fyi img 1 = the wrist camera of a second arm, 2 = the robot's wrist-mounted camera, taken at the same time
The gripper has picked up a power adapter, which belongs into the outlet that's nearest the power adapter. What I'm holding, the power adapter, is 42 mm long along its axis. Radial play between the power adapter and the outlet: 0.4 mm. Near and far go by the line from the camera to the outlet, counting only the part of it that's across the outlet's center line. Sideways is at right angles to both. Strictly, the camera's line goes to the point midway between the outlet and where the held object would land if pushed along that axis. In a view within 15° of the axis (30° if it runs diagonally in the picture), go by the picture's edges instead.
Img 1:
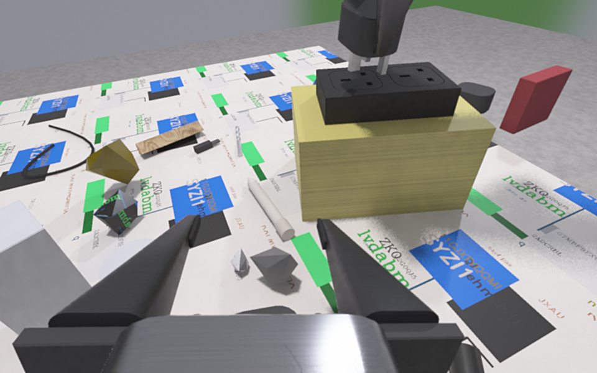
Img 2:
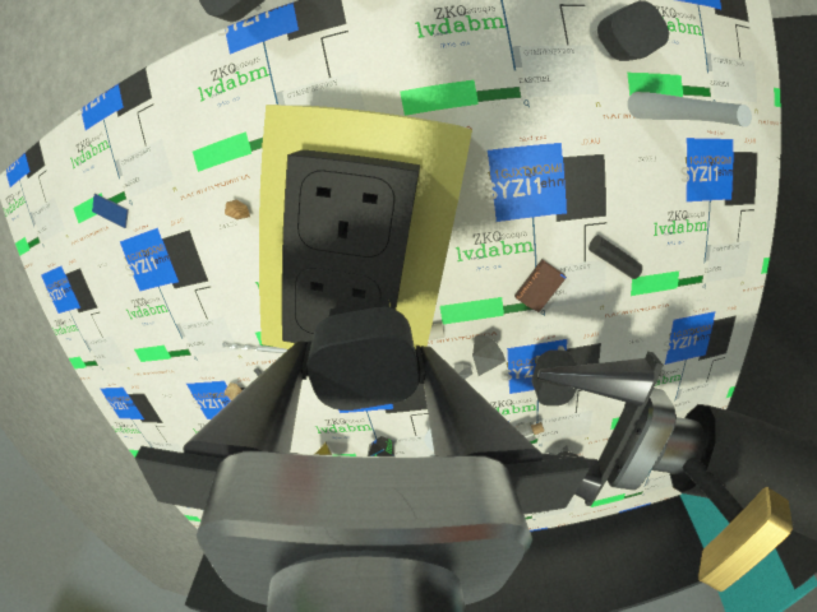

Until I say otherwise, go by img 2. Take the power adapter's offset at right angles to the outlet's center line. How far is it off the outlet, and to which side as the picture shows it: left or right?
16.4 mm to the right

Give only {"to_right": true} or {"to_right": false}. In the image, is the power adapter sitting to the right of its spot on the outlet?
{"to_right": true}

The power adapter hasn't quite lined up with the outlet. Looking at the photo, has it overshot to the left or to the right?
It has overshot to the right.

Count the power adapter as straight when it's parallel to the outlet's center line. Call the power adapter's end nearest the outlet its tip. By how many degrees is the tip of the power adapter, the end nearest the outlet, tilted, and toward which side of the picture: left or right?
6° to the left

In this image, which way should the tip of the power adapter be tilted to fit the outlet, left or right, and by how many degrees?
Right, 6 degrees

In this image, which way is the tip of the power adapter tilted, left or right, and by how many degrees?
Left, 6 degrees

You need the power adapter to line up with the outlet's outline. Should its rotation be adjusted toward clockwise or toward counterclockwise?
It should be adjusted toward clockwise.

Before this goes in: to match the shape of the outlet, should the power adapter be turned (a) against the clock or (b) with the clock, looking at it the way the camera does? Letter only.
b

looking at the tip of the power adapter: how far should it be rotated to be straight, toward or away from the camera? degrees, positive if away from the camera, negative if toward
-4°
